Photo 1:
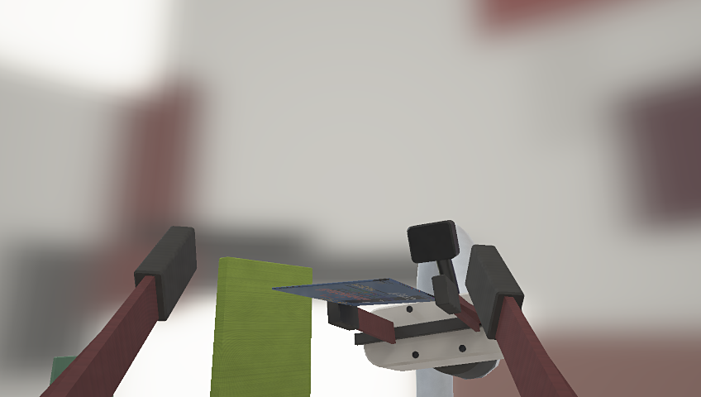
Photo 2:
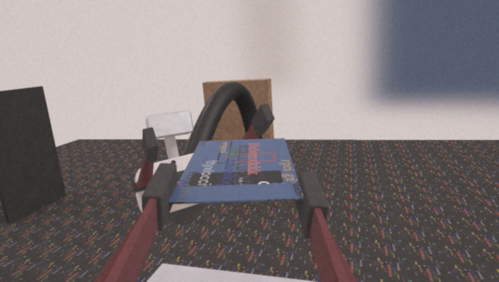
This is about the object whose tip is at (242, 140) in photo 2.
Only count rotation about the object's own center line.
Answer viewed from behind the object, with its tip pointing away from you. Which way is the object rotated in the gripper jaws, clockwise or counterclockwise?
Counterclockwise

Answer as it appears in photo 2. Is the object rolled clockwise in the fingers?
No
